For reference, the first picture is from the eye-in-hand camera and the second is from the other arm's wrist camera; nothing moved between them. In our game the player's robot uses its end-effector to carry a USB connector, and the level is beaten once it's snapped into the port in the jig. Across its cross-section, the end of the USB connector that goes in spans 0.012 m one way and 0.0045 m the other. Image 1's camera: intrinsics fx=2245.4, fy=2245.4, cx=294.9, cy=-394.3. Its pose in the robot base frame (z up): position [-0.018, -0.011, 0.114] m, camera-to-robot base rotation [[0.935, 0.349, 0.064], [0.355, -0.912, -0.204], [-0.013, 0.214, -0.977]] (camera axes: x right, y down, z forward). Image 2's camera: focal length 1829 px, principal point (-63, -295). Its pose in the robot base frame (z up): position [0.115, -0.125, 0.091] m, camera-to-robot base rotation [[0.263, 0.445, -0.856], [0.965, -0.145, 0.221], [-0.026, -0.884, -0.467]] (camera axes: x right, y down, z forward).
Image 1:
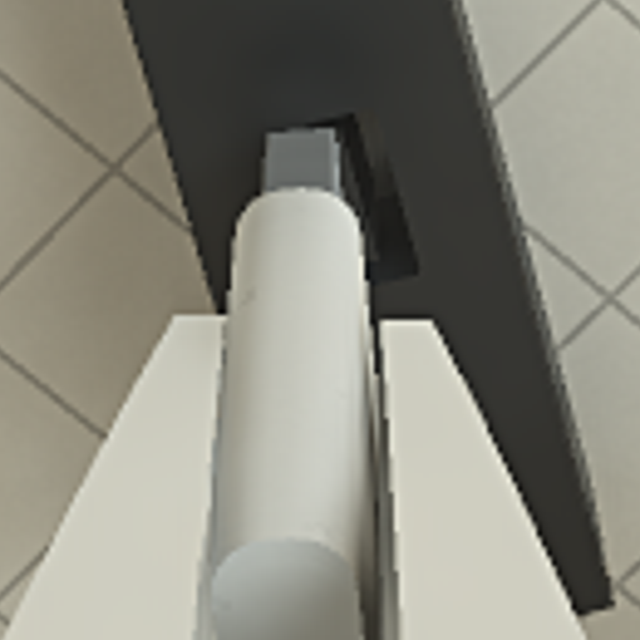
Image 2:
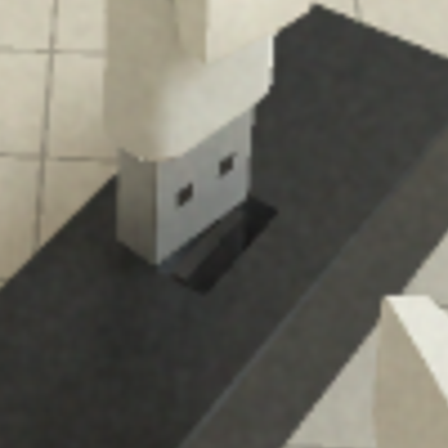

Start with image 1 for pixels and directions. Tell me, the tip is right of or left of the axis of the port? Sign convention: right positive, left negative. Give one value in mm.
-3.5
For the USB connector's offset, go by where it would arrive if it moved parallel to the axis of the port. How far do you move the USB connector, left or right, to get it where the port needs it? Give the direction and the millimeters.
3.5 mm right
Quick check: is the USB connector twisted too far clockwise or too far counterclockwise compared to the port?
clockwise
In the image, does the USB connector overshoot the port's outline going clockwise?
Yes.
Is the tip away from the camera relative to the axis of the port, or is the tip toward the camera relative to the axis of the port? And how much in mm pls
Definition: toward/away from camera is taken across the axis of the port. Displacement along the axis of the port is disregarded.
away, 0.8 mm
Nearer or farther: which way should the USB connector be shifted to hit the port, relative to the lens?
Nearer
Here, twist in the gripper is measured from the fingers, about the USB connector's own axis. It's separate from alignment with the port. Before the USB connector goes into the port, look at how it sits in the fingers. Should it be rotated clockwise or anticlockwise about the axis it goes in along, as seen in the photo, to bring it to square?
It should be rotated clockwise.
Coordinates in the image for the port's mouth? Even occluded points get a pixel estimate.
(363, 200)
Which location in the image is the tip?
(309, 213)
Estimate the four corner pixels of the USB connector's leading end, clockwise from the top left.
(265, 131), (334, 125), (352, 293), (284, 299)
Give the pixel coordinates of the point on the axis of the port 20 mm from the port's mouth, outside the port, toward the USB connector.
(368, 366)
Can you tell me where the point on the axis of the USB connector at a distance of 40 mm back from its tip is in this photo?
(296, 604)
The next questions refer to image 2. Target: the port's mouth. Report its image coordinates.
(218, 239)
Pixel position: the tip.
(182, 218)
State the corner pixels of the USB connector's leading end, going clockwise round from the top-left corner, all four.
(114, 239), (208, 172), (248, 198), (154, 268)
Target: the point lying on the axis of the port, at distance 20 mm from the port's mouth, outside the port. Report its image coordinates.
(230, 50)
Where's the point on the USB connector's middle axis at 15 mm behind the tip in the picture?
(189, 78)
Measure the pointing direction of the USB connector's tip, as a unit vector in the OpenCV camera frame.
[0.03, 0.89, 0.46]
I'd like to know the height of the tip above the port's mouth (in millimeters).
0.2 mm
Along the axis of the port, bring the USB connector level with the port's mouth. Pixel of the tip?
(182, 220)
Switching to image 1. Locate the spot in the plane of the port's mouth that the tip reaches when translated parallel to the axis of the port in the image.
(309, 212)
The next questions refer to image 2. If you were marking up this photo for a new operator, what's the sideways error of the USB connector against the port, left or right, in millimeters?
Left, 3.1 mm
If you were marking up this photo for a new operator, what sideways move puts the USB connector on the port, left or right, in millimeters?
Right, 3.1 mm
